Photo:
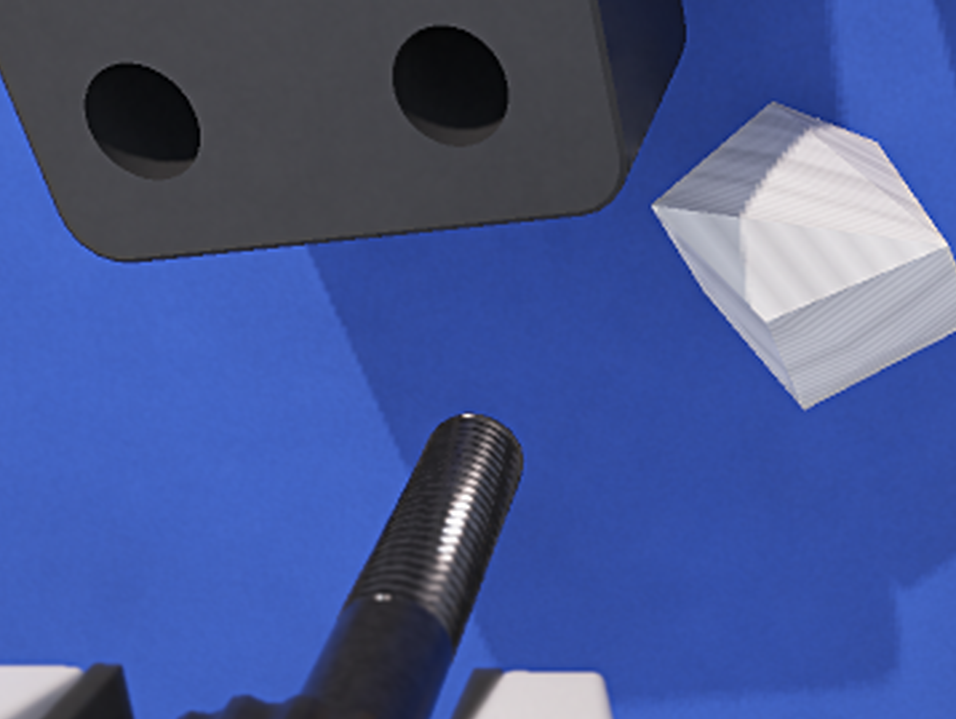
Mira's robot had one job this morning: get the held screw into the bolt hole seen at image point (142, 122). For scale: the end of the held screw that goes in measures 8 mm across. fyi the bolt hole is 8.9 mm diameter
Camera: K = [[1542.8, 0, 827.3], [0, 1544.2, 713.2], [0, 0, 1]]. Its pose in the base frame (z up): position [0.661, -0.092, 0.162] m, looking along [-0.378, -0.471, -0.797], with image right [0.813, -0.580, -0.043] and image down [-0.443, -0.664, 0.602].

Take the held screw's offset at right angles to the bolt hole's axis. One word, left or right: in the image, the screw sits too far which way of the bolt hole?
right
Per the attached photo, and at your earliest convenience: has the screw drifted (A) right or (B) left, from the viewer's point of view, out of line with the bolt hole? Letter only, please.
A
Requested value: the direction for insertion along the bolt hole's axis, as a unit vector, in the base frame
[0.00, 0.00, -1.00]
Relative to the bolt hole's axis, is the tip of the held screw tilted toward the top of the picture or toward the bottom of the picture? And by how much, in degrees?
down, 3°
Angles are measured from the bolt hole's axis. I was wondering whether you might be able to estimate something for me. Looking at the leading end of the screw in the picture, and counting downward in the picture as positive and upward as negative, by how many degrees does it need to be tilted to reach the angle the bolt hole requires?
-3°
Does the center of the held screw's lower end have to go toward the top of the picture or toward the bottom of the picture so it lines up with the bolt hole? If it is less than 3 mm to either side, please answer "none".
up
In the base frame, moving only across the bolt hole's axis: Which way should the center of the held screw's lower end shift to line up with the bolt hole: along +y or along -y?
+y
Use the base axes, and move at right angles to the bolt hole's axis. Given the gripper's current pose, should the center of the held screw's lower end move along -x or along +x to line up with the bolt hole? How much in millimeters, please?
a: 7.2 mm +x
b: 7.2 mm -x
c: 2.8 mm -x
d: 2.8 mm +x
b
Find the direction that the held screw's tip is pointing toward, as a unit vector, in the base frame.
[-0.07, -0.02, -1.00]
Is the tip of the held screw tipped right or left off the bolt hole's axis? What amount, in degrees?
left, 3°
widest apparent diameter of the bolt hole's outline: 131 px
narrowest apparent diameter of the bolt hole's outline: 99 px
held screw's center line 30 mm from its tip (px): (390, 650)
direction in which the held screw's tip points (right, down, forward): [0.00, -0.56, 0.83]
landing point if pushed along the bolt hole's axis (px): (502, 401)
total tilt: 4°
